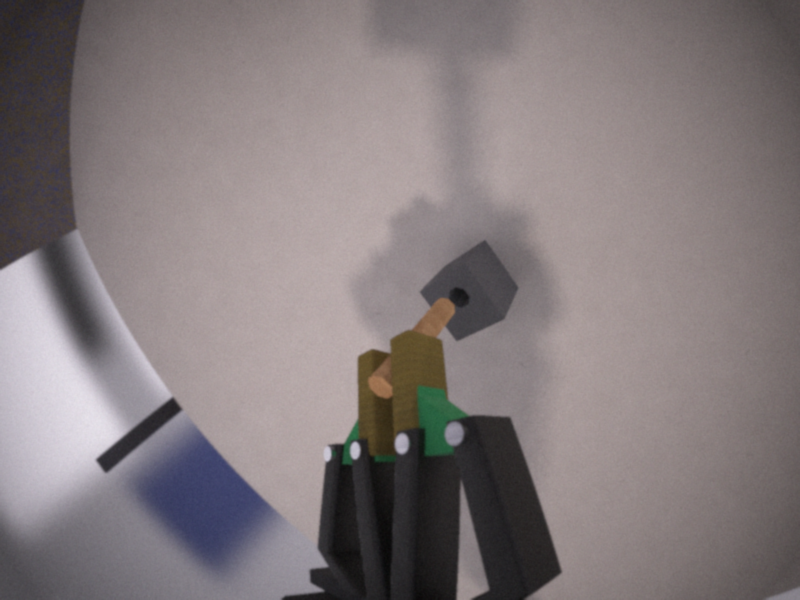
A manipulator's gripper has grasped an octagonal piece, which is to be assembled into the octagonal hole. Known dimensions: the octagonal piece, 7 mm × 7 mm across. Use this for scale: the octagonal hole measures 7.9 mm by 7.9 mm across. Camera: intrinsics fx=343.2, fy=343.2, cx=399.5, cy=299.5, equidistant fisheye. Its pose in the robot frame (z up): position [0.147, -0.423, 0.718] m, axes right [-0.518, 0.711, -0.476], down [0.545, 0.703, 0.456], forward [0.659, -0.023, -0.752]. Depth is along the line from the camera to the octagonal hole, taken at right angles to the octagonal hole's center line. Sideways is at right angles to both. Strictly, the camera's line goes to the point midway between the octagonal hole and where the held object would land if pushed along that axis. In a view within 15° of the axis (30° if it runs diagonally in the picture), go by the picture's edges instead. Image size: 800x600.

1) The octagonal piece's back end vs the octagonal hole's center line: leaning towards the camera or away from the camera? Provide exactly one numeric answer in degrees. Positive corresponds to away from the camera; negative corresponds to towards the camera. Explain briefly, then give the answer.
If it were straight, the octagonal piece would be seen about 37° from end-on
It's seen about 37° from end-on
Its back end leans 37 - 37 = 0°
=> 0
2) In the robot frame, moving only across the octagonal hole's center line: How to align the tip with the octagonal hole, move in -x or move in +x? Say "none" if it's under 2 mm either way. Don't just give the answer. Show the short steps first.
Move right ≈ 1.8 mm, along [-0.15, 0.99, 0.00]
Move away from the camera ≈ 0.4 mm, along [0.99, 0.15, 0.00]
x: 1.8 × -0.15 + 0.4 × 0.99 = 0.1 mm
=> none
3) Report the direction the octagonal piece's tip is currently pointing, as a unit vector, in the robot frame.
[0.00, 0.00, -1.00]
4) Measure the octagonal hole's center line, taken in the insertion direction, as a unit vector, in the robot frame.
[0.00, 0.00, -1.00]
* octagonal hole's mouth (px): (458, 297)
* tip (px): (445, 307)
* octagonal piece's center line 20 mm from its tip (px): (419, 339)
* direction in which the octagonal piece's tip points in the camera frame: [0.48, -0.46, 0.75]
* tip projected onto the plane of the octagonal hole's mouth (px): (455, 294)
